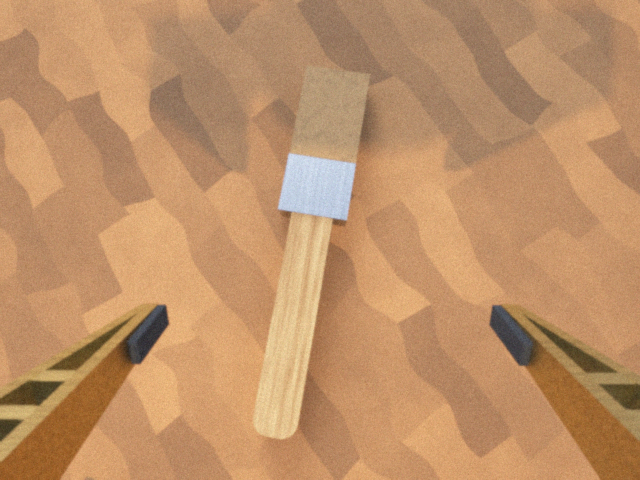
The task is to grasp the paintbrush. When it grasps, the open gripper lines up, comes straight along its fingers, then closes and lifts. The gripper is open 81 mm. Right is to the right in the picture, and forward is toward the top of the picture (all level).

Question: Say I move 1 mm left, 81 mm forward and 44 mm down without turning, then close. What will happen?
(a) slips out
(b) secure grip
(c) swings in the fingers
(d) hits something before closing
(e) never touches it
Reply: e
